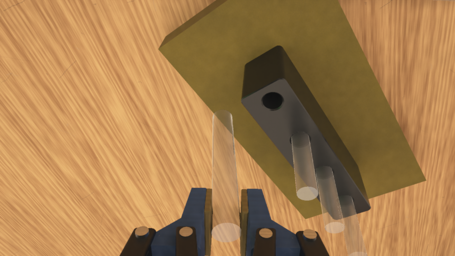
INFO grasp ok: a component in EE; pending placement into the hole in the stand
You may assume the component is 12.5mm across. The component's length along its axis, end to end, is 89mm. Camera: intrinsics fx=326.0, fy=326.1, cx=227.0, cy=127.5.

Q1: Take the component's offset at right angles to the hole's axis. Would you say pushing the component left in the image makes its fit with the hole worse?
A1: Yes
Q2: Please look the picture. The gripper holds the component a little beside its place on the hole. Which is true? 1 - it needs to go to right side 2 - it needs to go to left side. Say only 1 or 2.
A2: 1
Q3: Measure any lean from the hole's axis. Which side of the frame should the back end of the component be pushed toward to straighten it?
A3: Left
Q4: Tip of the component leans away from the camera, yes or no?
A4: Yes
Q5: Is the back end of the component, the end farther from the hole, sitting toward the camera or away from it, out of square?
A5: Toward the camera
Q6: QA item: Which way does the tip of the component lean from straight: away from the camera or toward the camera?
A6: The tip leans 5° away from the camera.
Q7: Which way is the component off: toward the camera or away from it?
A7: Away from the camera, 5 mm.
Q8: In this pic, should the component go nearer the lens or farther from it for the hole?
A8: Nearer
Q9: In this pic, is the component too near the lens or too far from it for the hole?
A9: Too far
